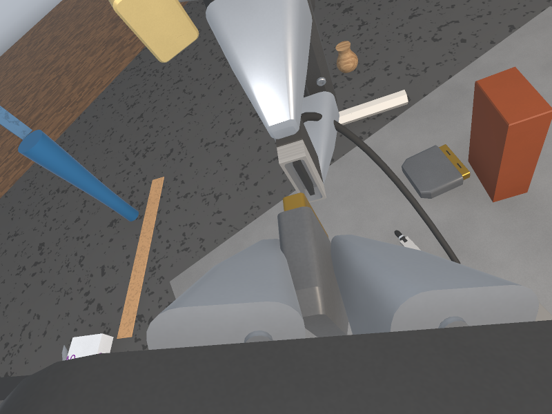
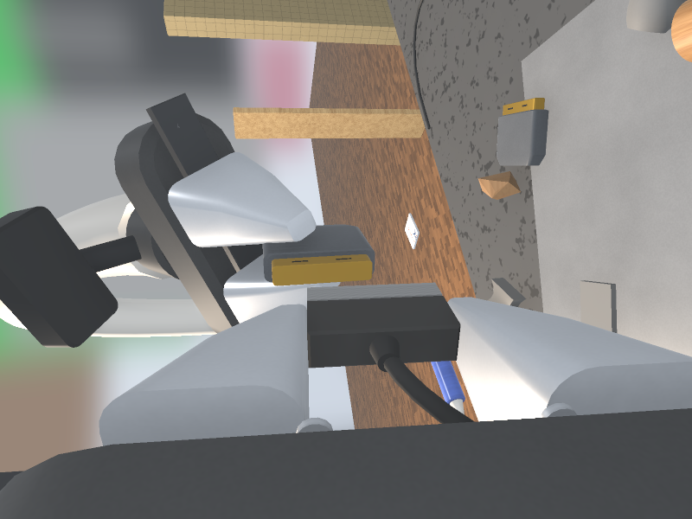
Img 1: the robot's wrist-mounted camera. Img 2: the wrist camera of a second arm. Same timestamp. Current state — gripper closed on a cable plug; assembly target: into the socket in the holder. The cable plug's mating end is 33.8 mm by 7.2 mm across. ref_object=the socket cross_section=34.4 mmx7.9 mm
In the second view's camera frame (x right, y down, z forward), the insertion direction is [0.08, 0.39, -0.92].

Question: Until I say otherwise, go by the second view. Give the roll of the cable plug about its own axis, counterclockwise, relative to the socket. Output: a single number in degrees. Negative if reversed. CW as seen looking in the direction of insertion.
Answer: 1
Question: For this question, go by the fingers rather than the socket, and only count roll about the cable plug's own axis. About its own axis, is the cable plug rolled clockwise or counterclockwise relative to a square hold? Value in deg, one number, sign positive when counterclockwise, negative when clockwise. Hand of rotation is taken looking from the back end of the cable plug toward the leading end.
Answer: 22
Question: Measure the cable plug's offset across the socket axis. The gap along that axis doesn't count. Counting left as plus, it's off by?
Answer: 13.2 mm
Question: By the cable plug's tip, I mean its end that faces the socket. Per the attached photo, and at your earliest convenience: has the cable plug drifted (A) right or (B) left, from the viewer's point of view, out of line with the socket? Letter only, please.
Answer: B
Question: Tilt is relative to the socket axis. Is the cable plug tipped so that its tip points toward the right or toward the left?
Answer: Its tip points toward the right.
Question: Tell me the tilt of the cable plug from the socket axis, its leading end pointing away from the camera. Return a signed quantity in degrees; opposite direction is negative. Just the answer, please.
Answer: 1
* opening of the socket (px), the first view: (305, 182)
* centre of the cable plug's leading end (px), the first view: (307, 218)
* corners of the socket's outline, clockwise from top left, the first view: (283, 164), (303, 158), (323, 197), (306, 202)
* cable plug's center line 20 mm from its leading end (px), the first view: (315, 271)
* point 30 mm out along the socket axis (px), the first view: (317, 250)
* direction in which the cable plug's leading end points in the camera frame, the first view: [-0.08, -0.84, 0.54]
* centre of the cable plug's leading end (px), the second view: (323, 273)
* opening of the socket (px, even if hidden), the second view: (371, 301)
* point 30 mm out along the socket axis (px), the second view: (360, 260)
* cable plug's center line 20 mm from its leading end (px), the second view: (315, 251)
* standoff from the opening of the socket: 22.3 mm
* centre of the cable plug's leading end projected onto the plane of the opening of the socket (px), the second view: (326, 305)
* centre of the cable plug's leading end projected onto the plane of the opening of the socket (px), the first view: (298, 166)
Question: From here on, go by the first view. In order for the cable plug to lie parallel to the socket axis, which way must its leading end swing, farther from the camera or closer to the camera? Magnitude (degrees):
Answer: 6° closer
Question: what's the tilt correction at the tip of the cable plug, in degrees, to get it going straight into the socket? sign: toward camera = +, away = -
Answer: +6°
